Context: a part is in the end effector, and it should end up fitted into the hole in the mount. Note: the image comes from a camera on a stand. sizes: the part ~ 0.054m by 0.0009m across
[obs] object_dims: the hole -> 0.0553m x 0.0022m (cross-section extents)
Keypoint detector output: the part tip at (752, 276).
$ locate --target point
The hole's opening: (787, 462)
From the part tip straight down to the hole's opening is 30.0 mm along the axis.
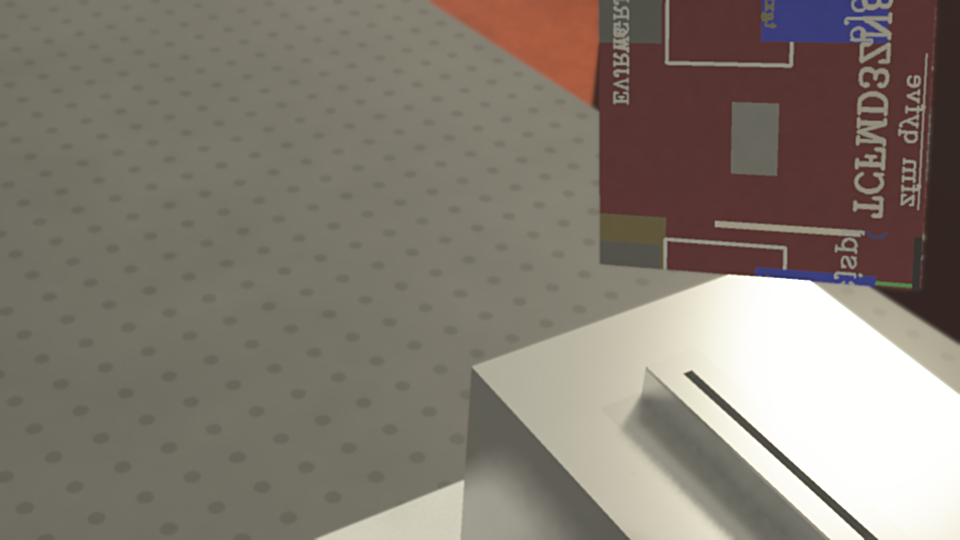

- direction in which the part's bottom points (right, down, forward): [0.02, 0.97, 0.25]
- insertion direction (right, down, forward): [-0.06, 0.81, 0.58]
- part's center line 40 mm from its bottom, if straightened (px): (797, 62)
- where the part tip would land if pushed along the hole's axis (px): (725, 410)

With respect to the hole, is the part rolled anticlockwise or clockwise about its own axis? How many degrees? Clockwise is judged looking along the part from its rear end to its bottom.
anticlockwise, 34 degrees

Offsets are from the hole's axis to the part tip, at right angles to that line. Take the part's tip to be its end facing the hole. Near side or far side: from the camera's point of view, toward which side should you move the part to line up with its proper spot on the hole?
Near side

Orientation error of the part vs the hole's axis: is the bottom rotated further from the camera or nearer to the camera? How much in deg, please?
nearer, 19 degrees

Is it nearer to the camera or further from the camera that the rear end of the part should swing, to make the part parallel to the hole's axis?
nearer
